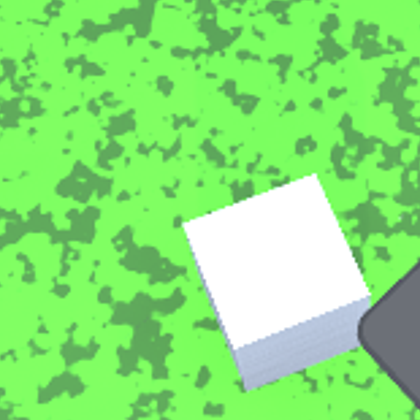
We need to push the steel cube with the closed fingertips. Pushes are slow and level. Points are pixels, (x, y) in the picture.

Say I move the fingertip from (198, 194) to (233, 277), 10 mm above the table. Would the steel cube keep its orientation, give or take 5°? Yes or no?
No
